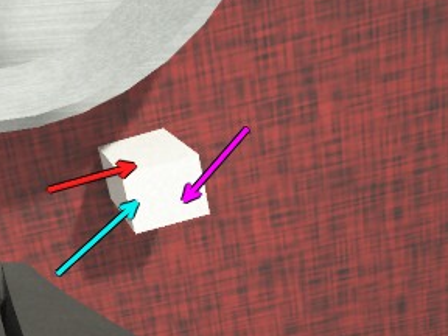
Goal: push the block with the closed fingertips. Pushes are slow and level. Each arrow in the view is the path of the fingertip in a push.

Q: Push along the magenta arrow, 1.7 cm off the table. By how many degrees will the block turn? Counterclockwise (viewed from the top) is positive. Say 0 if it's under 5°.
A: -18
